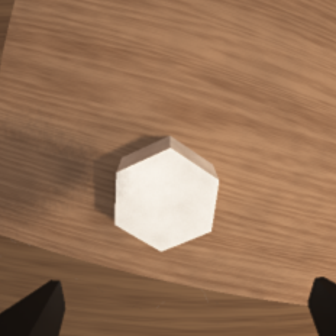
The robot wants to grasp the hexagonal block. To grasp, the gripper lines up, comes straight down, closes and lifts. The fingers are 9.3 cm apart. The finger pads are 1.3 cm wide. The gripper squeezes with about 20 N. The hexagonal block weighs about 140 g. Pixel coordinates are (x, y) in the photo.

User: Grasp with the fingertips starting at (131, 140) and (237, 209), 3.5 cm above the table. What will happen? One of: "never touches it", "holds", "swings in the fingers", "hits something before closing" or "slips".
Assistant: never touches it
